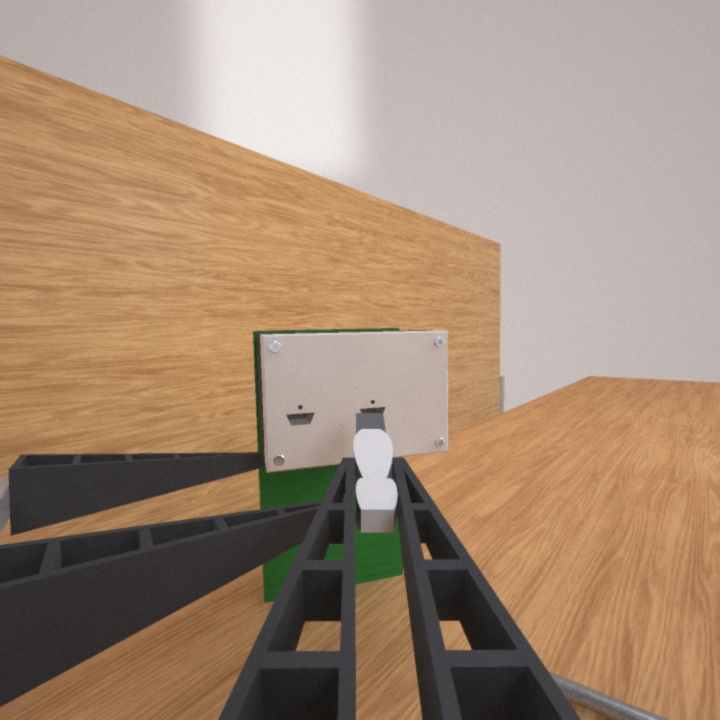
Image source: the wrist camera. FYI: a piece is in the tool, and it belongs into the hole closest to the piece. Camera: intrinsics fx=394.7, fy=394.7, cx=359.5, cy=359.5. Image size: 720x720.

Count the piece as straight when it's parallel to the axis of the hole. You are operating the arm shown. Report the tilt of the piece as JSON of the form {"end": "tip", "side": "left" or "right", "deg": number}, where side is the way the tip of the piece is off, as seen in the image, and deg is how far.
{"end": "tip", "side": "right", "deg": 14}

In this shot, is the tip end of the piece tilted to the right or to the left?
It's tilted to the right.

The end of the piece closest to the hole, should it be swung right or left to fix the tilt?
It should be swung left.

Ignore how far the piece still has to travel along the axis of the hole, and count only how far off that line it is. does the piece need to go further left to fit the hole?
no

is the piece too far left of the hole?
yes

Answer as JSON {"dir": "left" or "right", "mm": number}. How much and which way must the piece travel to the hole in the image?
{"dir": "right", "mm": 9.5}

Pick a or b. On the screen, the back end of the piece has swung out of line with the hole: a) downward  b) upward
a

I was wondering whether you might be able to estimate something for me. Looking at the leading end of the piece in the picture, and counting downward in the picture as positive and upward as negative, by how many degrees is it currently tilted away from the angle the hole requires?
-16°

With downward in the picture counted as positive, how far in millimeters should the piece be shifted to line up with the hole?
+3.9 mm
